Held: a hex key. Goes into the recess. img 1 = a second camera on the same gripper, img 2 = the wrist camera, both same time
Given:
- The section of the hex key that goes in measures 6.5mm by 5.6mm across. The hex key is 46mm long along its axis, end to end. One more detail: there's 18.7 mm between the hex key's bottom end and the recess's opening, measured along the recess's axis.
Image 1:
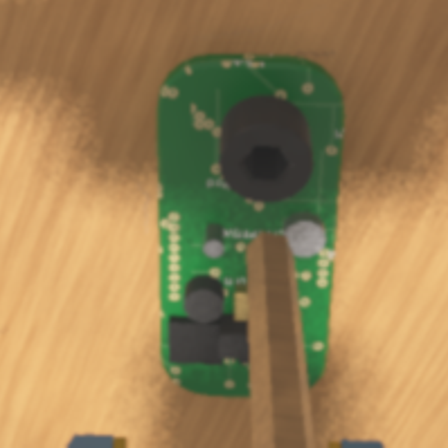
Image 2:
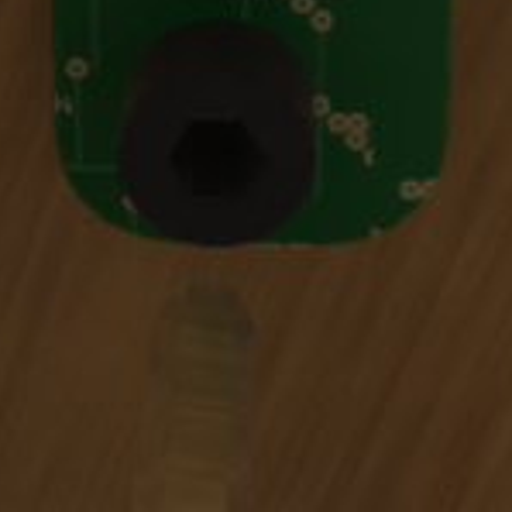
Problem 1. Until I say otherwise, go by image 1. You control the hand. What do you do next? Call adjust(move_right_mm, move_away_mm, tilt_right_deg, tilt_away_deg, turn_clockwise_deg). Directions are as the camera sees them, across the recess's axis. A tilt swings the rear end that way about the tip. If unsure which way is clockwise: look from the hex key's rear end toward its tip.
adjust(0.0, 0.0, -1, 2, -9)
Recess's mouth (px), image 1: (266, 165)
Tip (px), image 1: (270, 248)
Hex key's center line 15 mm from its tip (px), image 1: (275, 333)
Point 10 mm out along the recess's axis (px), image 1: (268, 207)
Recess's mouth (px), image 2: (215, 162)
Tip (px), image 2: (206, 317)
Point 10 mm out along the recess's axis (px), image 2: (210, 239)
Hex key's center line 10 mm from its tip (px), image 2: (197, 427)
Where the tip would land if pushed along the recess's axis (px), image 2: (215, 162)
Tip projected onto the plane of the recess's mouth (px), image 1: (266, 165)
